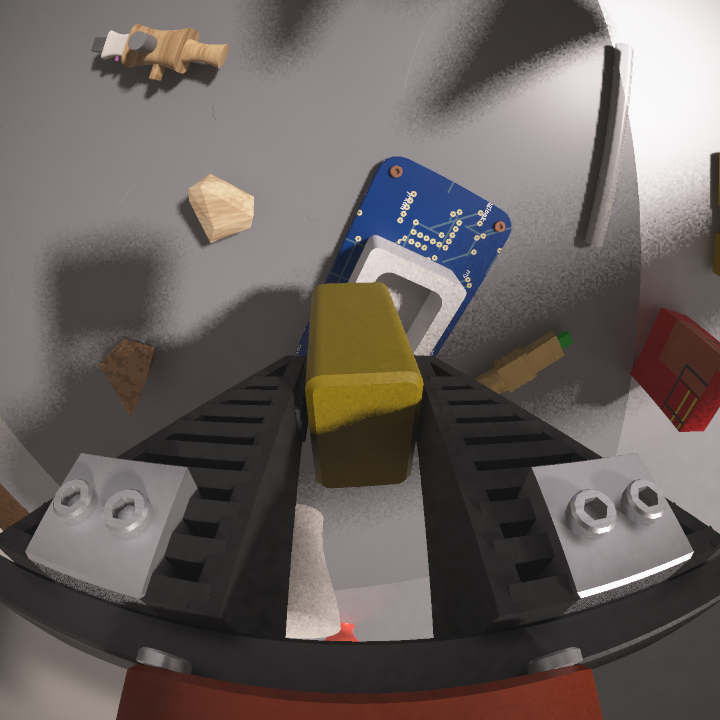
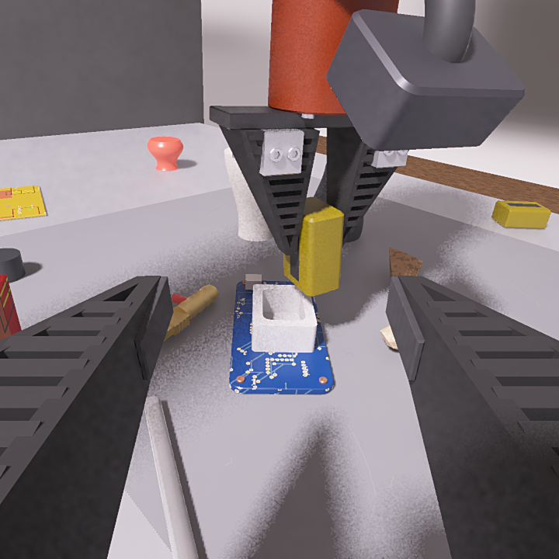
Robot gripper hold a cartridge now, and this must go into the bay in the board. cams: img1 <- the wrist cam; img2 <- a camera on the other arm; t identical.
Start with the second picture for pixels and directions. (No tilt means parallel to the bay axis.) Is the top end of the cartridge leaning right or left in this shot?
Left.

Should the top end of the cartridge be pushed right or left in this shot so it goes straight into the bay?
Right.

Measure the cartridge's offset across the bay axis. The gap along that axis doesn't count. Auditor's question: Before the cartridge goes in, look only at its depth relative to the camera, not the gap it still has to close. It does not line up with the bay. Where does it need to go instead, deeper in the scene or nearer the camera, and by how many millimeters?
Nearer the camera, 2 mm

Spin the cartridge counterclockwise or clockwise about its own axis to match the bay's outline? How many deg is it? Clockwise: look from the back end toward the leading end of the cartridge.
24° clockwise

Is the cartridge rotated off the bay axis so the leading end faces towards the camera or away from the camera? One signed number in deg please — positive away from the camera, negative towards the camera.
2
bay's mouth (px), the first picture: (392, 325)
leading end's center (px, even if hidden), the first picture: (350, 330)
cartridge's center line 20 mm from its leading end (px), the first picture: (356, 372)
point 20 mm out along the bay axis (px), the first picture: (398, 359)
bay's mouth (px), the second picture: (283, 303)
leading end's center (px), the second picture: (310, 281)
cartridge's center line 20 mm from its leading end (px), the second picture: (311, 248)
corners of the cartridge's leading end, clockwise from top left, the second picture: (284, 274), (311, 267), (338, 289), (309, 297)
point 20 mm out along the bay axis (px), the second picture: (285, 271)
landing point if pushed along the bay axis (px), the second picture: (308, 304)
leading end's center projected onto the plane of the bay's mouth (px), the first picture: (351, 309)
